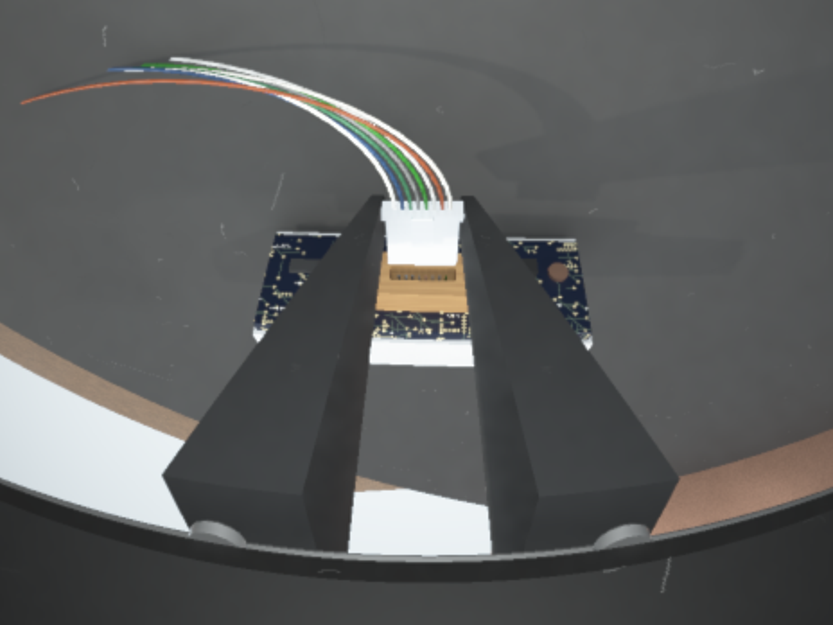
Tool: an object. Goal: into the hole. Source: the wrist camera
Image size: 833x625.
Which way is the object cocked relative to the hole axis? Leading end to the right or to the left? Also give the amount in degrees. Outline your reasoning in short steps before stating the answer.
Leading end at [422, 258]
20 mm back along its center line: [422, 213]
If it were straight, that would be at [422, 213]
The difference has a component of 0.0 px to the right
At about 3.94 px/mm, that's 0.0 / 3.94 = 0.0 mm
Its back end leans asin(0.0 / 20) = 0° that way
Answer: 0°
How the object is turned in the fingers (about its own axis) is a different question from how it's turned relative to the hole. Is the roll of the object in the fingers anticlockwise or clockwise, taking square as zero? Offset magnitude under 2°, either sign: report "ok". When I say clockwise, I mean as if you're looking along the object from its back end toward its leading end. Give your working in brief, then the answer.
Across its leading end, its midline runs from [389, 258] to [456, 258]
Square in the fingers, that would run from [389, 258] to [456, 258]
So it's rolled about 0°
Answer: ok
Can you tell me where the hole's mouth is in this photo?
[422, 273]
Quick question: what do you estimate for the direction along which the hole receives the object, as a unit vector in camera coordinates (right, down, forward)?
[0.00, 0.65, 0.76]
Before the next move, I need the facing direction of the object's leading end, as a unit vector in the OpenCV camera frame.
[0.00, 0.65, 0.76]
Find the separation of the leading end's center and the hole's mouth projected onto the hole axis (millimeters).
7.8 mm
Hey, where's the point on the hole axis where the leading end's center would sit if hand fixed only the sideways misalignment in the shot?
[422, 258]
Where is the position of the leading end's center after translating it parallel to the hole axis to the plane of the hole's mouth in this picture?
[422, 273]
